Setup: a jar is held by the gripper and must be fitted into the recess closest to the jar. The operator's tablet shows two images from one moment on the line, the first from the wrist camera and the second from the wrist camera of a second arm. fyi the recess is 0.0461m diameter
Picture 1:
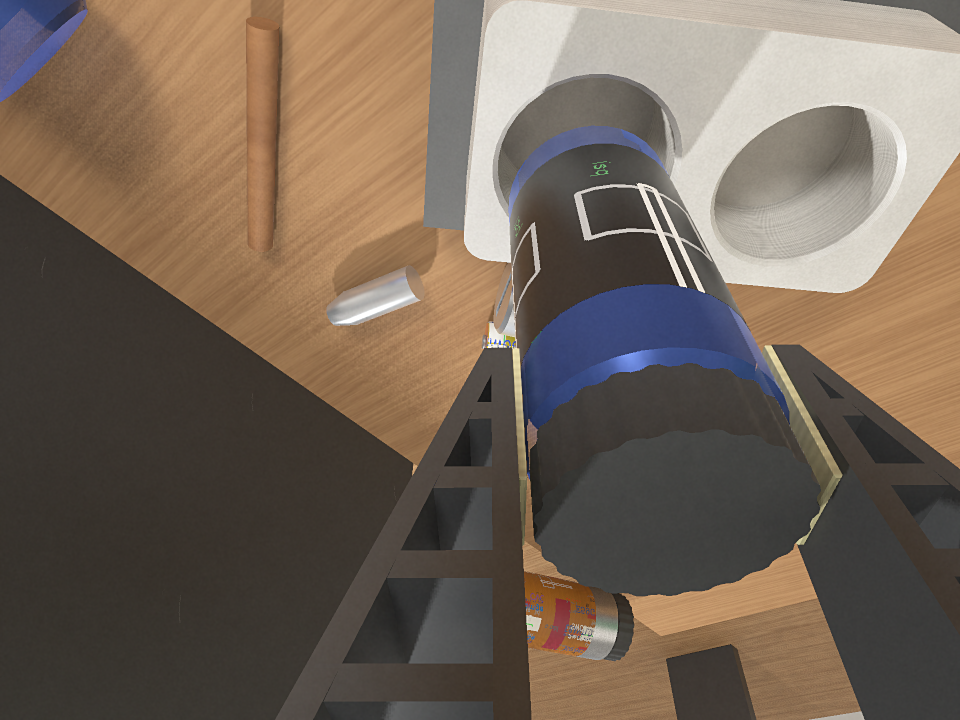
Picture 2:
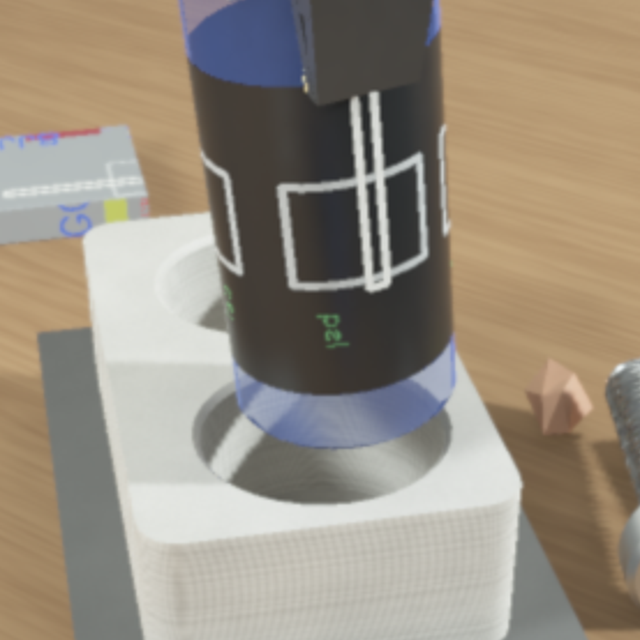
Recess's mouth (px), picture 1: (585, 170)
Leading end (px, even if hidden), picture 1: (586, 201)
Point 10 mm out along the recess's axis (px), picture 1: (590, 190)
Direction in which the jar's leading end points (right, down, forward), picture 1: [0.01, -0.65, 0.76]
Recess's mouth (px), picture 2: (321, 428)
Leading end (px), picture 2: (346, 391)
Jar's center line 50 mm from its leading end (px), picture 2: (322, 142)
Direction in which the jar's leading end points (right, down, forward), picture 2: [0.11, 0.76, 0.64]
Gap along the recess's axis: 7 mm
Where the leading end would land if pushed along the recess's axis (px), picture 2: (346, 423)
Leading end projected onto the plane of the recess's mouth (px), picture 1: (583, 187)
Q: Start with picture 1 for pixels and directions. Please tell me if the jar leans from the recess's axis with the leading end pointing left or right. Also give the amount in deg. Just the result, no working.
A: Left, 1 degree
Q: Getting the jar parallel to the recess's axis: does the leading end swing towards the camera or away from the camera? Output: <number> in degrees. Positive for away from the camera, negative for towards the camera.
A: -5
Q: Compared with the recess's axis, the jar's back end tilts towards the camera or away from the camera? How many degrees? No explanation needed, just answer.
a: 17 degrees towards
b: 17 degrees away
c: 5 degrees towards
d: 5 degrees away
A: c
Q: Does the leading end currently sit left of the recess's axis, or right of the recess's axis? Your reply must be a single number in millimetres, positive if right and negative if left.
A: -1
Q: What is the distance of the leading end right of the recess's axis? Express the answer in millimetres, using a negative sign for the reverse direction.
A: -1
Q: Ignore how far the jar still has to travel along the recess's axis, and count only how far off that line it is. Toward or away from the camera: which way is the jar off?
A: Away from the camera
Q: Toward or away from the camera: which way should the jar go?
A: Toward the camera
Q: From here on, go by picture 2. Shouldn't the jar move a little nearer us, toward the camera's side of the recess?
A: Yes
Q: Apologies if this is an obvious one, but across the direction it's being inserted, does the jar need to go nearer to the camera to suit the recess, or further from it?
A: nearer
